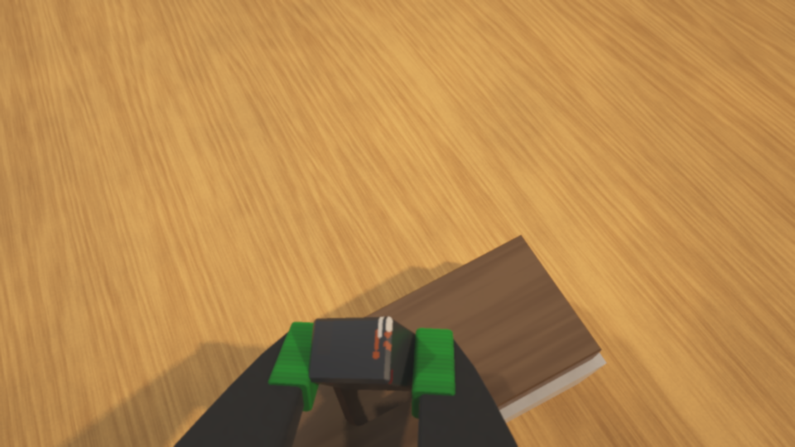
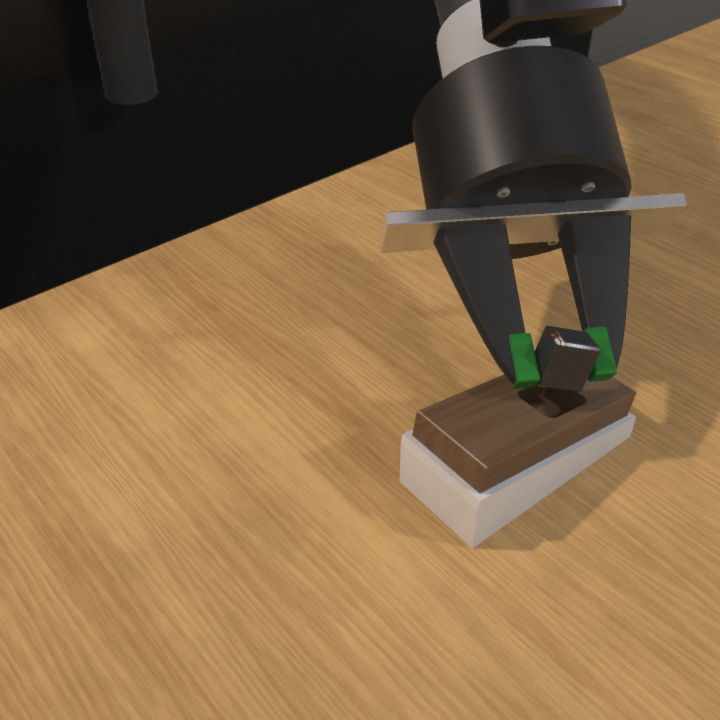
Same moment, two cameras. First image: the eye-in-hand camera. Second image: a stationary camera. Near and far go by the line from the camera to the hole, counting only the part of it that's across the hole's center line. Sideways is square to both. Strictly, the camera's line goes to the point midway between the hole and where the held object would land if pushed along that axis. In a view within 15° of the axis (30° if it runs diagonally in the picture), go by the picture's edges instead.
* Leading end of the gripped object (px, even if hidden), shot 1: (380, 361)
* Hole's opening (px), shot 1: (377, 373)
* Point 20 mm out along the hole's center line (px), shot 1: (360, 359)
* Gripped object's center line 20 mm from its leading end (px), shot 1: (348, 348)
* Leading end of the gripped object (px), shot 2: (553, 380)
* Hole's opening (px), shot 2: (552, 397)
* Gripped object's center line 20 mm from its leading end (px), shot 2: (573, 337)
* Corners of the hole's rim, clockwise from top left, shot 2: (513, 393), (553, 375), (590, 401), (550, 420)
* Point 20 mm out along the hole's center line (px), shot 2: (565, 355)
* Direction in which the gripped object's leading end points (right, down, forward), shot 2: [-0.26, 0.84, 0.48]
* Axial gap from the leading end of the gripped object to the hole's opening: 9 mm
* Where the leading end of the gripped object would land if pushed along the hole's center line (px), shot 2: (547, 399)
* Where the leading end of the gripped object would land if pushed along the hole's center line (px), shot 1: (387, 367)
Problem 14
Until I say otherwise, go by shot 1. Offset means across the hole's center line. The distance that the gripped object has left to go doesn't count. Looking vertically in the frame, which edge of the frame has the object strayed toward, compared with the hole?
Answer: The top edge
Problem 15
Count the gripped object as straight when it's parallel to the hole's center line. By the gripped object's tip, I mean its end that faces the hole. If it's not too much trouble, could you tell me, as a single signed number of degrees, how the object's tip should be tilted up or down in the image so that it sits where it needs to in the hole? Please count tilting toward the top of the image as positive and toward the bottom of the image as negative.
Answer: -3°
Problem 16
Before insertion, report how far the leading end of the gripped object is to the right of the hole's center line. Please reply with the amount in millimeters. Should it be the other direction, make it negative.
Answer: +3
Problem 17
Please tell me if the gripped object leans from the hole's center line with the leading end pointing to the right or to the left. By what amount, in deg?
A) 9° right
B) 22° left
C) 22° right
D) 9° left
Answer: A
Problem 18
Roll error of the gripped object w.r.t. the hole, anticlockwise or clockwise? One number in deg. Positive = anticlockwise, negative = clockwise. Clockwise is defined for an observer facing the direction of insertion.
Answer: -29
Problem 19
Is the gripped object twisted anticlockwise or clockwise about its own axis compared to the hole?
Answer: Clockwise
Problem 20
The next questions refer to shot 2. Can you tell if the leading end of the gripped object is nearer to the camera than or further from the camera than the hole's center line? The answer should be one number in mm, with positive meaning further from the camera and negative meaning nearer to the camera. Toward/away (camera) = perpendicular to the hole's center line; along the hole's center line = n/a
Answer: -3
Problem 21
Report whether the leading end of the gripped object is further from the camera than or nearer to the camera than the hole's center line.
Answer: Nearer
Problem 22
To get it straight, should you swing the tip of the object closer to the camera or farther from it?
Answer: farther
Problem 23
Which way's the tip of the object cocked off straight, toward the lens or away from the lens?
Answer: Toward
